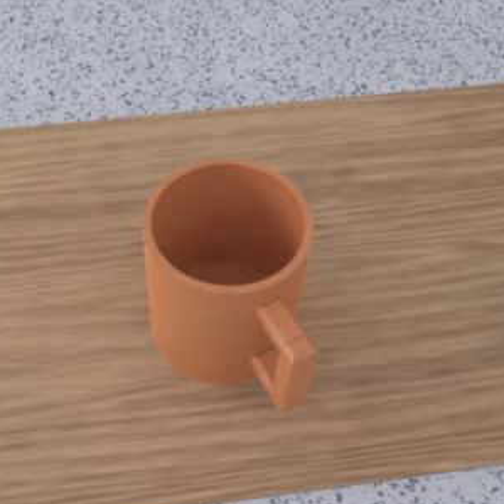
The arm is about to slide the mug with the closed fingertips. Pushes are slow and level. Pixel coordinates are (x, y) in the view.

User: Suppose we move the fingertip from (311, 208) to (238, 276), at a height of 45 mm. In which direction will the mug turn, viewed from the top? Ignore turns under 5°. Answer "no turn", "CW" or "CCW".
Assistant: no turn
